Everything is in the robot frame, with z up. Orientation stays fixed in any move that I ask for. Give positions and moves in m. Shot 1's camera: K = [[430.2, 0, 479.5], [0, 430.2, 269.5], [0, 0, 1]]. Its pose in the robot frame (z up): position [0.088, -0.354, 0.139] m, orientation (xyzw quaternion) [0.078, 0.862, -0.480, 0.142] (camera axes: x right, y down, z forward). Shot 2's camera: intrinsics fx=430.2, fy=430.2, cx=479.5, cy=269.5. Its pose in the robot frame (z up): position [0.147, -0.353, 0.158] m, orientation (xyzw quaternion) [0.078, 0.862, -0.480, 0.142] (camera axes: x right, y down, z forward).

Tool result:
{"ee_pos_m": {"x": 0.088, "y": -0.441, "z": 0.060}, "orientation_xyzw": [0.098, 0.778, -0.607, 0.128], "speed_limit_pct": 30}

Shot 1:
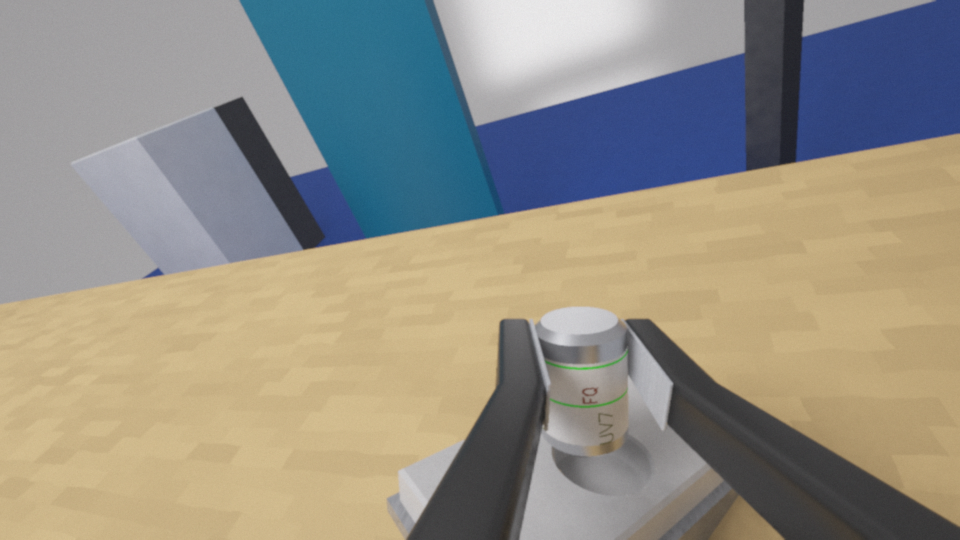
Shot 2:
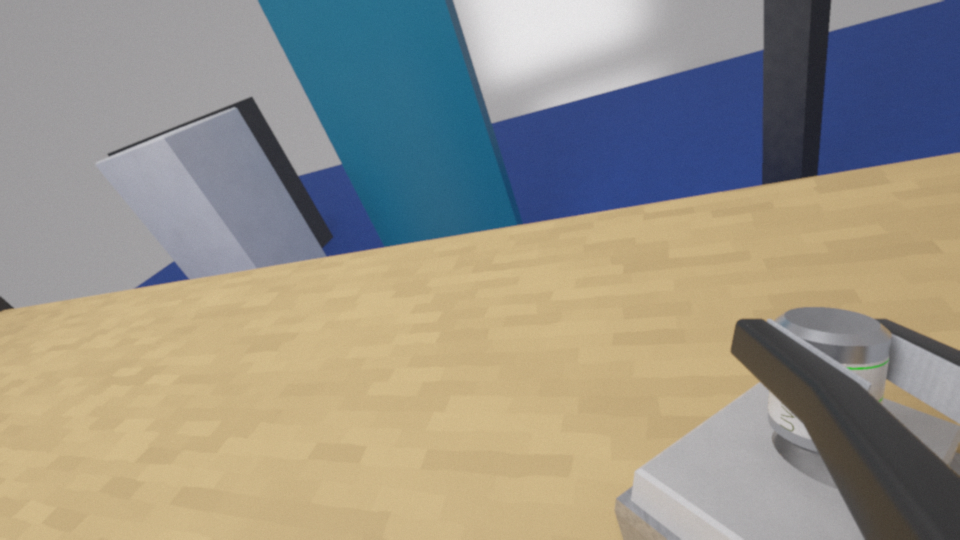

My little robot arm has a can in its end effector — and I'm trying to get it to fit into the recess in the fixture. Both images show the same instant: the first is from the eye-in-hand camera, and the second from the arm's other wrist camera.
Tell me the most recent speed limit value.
30%
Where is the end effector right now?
{"x": 0.088, "y": -0.441, "z": 0.060}
